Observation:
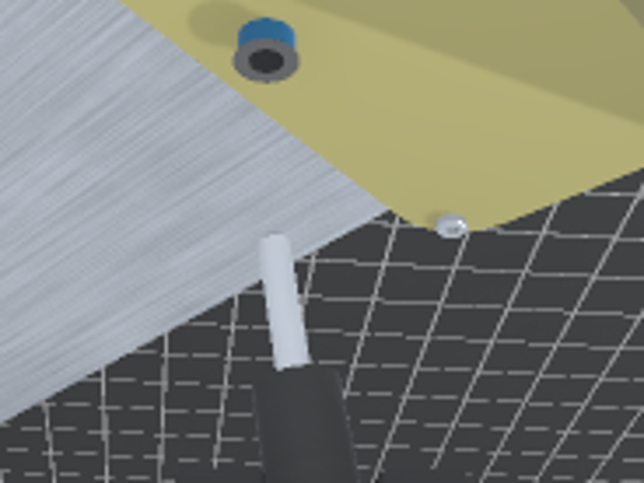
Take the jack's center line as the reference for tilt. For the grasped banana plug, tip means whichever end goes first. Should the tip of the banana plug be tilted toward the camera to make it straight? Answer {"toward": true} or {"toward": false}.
{"toward": false}

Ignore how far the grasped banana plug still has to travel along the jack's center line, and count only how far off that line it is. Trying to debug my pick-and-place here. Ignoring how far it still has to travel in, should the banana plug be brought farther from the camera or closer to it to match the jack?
Closer

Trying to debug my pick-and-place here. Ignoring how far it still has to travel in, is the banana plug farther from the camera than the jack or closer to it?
Farther

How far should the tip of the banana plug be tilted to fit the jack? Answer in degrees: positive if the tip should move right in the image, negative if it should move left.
+9°

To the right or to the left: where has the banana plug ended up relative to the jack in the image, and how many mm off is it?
To the right, 1.2 mm
